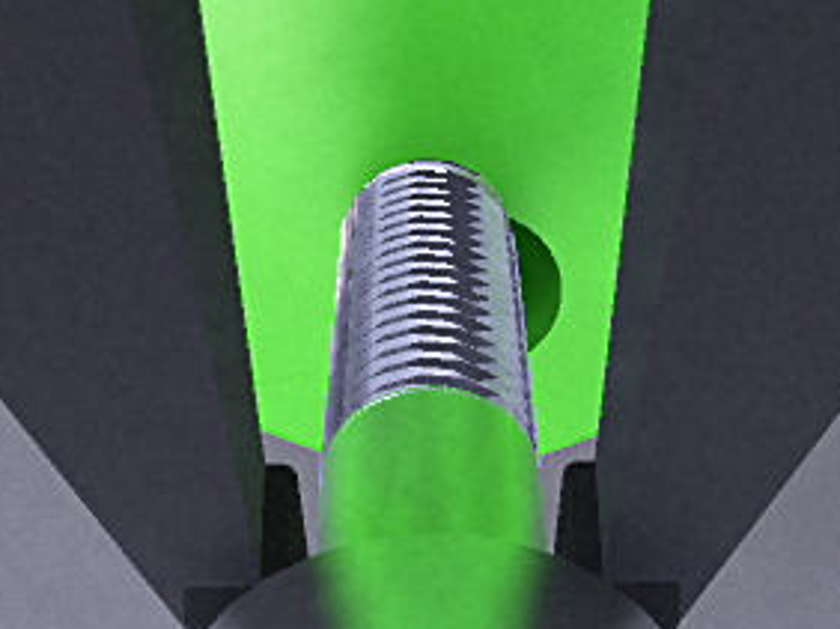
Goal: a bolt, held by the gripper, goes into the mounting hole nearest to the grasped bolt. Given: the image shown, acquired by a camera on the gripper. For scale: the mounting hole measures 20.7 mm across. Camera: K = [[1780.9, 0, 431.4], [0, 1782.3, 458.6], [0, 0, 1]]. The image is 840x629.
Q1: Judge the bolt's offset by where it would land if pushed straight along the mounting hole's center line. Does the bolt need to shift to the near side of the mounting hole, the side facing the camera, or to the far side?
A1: far
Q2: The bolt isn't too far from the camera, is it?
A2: No, it isn't.
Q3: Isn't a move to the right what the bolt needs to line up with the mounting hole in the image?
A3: Yes
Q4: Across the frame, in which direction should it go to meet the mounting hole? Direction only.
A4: right
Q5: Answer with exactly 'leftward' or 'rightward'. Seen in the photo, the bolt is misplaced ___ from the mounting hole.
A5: leftward
